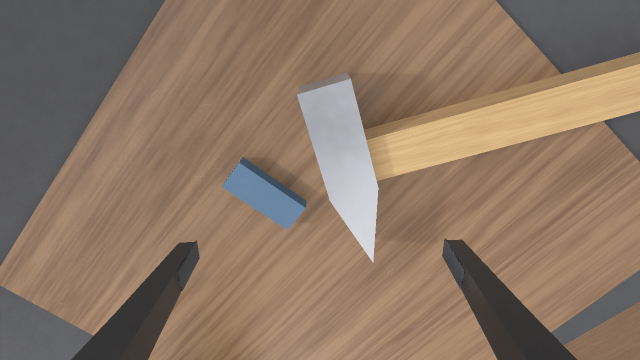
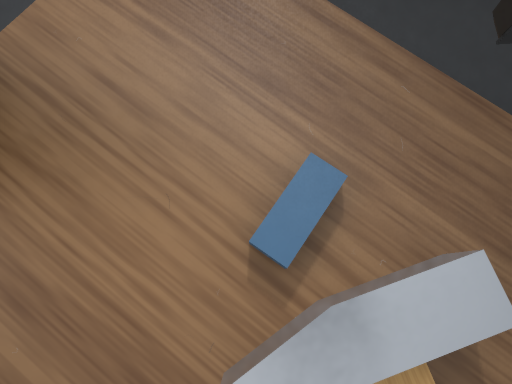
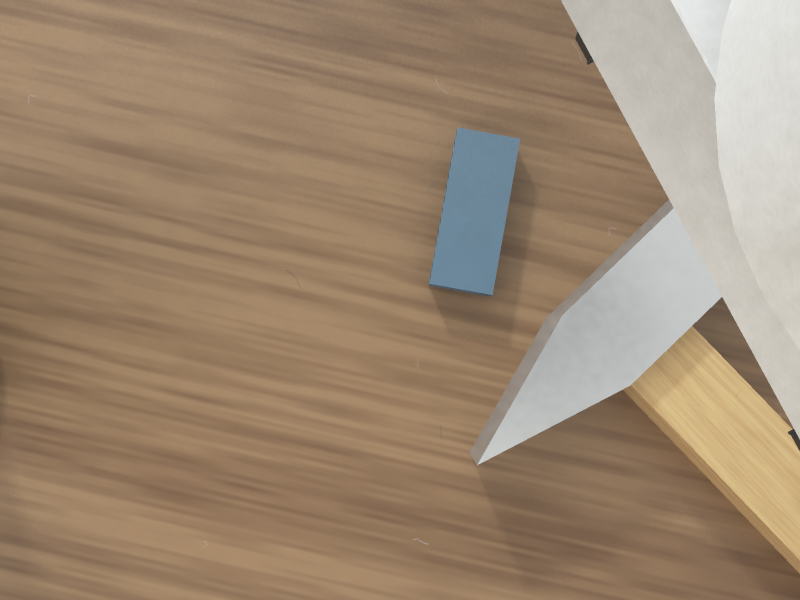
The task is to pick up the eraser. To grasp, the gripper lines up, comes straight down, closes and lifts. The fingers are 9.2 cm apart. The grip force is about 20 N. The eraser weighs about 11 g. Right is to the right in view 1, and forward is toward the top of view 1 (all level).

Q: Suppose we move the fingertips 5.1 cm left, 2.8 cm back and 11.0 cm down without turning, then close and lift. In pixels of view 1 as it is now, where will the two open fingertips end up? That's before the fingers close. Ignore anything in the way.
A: [177, 195] and [312, 193]

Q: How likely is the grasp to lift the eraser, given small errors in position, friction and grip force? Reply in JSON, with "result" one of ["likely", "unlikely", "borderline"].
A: {"result": "likely"}

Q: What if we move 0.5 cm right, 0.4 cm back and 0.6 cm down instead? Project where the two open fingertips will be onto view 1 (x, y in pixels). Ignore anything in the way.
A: [217, 250] and [450, 247]

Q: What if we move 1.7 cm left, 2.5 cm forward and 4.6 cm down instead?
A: [184, 148] and [381, 147]
